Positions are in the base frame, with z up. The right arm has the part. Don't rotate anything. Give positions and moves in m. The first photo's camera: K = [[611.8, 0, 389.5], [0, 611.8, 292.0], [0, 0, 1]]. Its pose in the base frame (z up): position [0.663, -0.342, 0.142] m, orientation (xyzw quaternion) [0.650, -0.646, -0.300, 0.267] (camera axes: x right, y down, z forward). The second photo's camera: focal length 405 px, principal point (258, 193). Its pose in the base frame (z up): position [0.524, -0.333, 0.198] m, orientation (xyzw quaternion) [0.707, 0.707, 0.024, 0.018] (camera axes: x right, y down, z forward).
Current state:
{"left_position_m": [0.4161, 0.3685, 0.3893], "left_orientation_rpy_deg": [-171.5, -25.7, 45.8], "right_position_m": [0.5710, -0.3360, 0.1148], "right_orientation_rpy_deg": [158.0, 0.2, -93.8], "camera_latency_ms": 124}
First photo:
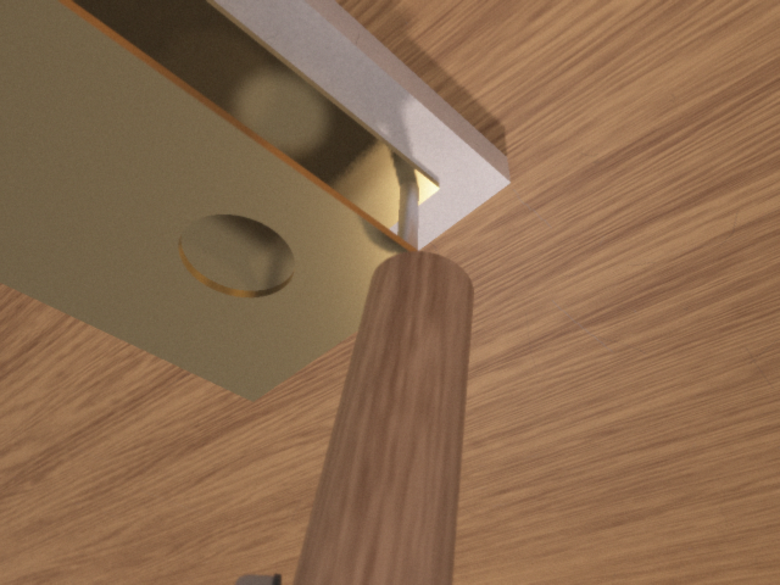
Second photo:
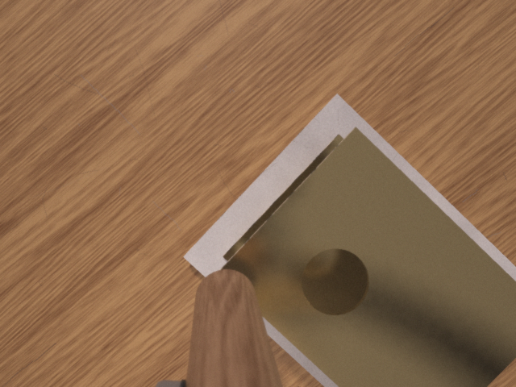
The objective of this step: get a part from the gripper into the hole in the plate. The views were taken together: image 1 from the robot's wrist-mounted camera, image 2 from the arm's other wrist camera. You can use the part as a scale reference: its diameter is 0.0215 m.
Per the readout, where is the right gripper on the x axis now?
0.5710

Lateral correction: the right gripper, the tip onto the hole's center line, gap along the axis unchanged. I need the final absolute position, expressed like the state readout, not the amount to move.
[0.5684, -0.2943, 0.1148]

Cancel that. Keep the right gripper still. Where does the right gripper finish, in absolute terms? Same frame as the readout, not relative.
[0.5710, -0.3360, 0.1148]
